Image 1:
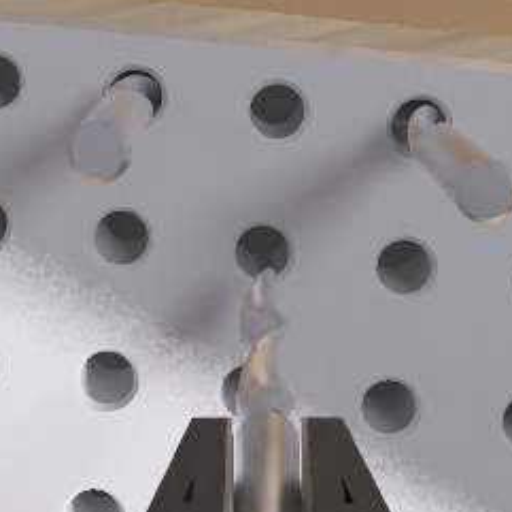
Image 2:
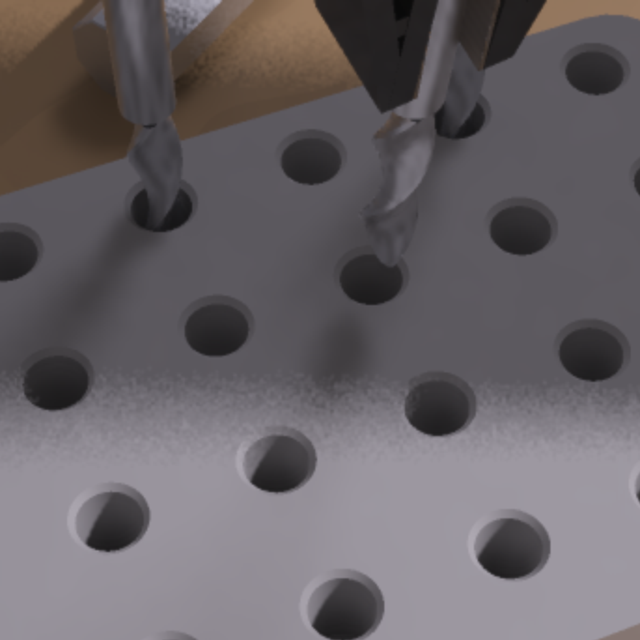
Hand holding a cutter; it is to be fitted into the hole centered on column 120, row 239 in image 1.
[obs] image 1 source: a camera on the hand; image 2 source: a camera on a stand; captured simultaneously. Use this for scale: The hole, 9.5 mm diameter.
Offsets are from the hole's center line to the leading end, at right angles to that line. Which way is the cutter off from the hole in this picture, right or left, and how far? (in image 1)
Right, 24.9 mm
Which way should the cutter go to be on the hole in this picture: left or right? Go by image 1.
left
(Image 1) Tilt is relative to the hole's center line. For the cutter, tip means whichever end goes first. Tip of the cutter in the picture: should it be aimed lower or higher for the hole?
lower
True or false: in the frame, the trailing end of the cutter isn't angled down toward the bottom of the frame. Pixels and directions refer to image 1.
False
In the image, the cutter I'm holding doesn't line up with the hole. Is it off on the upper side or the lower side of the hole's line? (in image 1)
lower
